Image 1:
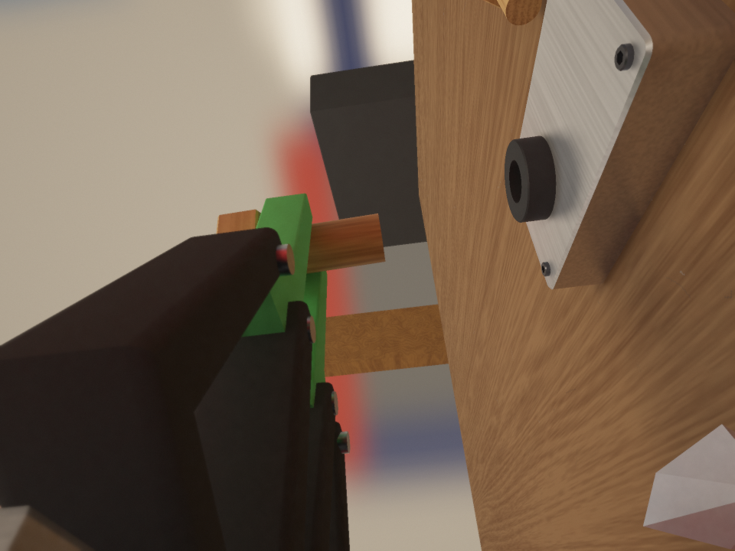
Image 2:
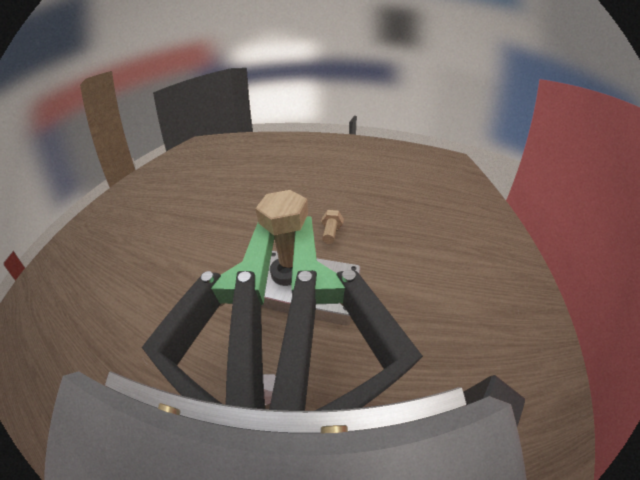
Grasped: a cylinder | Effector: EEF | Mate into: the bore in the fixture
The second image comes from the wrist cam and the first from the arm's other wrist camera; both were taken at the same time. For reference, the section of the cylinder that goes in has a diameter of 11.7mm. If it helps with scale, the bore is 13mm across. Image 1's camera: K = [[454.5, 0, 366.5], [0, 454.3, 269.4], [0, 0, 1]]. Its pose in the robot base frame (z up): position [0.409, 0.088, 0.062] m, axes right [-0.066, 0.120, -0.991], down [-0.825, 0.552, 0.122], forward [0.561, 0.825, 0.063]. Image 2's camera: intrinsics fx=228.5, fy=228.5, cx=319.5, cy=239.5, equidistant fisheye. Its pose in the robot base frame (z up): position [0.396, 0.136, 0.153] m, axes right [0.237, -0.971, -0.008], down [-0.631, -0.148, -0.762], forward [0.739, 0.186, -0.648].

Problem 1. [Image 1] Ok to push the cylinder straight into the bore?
Not yet. Swing the cylinder's rear end 2° away from the camera, pivoting on its tip. Shift the cylinder 10 mm up in the image and 32 mm away from the camera. Then guide it straight in.
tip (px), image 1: (381, 237)
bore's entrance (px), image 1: (515, 181)
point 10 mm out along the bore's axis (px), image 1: (481, 186)
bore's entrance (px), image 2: (285, 267)
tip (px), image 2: (289, 259)
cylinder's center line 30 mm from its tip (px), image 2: (283, 215)
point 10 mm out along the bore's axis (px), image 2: (283, 258)
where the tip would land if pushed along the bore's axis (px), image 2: (295, 302)
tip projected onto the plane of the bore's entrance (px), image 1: (557, 215)
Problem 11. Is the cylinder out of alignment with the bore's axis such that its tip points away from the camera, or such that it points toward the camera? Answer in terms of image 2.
away
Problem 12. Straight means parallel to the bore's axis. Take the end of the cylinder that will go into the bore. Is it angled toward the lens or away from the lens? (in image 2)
Away from the lens
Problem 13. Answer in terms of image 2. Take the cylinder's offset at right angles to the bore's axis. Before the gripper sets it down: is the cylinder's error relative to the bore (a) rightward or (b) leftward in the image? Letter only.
a
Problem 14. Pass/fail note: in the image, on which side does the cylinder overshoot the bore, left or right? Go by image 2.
Right
